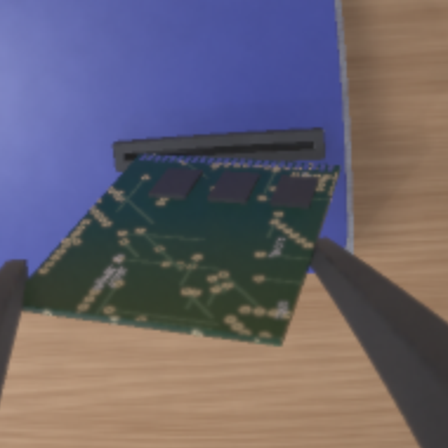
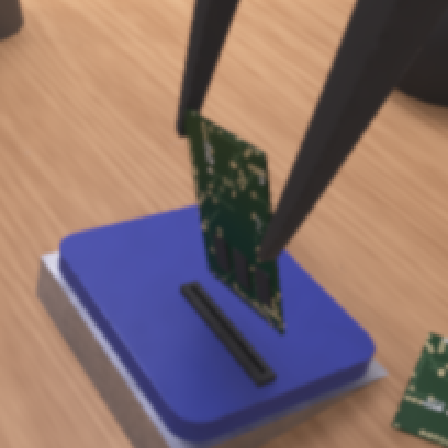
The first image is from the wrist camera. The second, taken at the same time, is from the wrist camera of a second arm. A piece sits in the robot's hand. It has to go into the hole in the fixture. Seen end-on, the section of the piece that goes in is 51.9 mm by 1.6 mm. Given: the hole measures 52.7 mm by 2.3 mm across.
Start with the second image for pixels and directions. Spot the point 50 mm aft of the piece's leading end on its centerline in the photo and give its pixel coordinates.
(228, 182)
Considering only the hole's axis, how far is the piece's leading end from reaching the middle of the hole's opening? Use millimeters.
18.5 mm
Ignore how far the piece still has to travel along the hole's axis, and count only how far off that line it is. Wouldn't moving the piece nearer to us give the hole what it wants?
No
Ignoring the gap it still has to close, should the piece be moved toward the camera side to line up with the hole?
No
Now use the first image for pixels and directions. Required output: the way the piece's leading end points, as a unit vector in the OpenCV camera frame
[0.43, -0.56, 0.71]
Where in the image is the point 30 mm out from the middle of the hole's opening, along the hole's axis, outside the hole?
(211, 176)
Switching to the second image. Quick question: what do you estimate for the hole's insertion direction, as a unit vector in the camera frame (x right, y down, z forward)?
[-0.15, 0.74, 0.65]
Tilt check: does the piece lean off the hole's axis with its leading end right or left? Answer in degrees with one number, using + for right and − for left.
17
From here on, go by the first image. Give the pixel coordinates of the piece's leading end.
(236, 161)
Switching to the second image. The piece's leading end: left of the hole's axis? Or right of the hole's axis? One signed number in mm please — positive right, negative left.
4.4
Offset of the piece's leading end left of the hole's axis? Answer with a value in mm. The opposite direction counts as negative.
-4.4
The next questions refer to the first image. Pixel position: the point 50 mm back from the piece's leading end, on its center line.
(172, 265)
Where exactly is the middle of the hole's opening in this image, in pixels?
(218, 150)
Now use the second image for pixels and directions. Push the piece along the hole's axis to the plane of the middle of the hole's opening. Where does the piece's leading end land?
(236, 336)
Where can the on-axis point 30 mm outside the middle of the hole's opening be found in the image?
(239, 269)
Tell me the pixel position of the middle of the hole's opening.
(226, 327)
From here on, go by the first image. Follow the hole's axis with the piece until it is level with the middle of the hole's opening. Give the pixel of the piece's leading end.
(238, 146)
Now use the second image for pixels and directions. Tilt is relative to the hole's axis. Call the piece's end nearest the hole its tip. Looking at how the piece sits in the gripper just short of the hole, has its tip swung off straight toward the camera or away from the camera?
Its tip has swung 3° toward the camera.
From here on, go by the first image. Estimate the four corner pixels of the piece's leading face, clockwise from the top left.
(141, 154), (337, 164), (337, 170), (142, 159)
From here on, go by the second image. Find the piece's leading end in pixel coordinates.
(244, 301)
